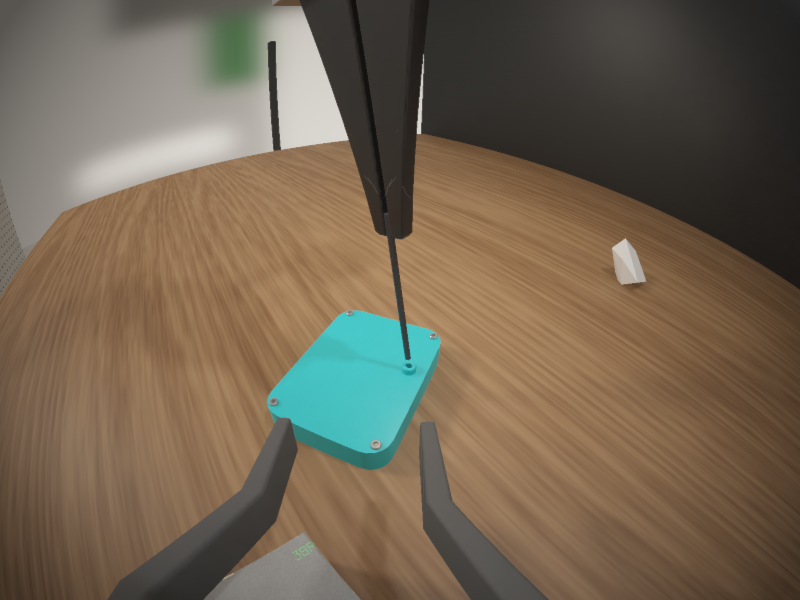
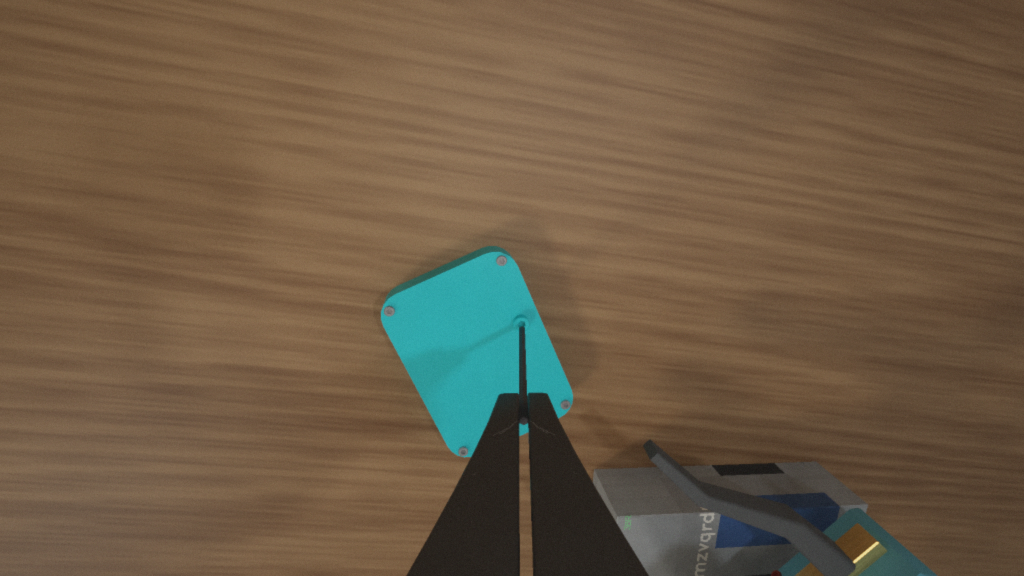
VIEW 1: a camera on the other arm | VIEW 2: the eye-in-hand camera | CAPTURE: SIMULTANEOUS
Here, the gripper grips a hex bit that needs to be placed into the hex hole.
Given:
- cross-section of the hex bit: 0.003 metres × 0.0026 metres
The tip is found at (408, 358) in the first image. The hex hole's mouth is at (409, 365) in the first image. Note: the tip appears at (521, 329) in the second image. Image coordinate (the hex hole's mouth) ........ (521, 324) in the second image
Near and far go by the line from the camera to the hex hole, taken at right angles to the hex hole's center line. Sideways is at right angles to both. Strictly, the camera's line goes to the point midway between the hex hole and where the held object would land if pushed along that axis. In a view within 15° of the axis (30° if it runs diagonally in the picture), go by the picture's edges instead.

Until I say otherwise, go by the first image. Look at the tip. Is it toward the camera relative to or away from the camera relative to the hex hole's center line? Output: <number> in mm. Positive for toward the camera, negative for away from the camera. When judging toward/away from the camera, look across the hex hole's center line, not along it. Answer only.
-0.1
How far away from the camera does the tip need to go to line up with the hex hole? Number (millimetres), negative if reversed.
-0.1
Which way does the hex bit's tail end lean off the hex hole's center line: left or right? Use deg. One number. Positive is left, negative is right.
9
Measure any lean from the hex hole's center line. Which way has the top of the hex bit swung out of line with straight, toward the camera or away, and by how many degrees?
Away from the camera, 3°
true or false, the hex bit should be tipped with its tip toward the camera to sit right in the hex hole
false
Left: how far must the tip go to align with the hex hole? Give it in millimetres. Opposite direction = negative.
-0.8
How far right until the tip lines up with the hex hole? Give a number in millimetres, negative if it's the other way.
0.8
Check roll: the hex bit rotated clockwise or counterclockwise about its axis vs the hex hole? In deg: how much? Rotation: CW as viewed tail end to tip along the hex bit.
Hard to tell from this view: somewhere between 48° clockwise and 12° clockwise. I'd look again from closer, or from another side.
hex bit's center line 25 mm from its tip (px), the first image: (401, 315)
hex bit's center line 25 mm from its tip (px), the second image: (522, 354)
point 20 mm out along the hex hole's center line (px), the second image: (529, 340)
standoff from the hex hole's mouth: 4.4 mm
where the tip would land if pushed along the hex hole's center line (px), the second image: (520, 325)
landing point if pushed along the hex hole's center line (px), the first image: (407, 365)
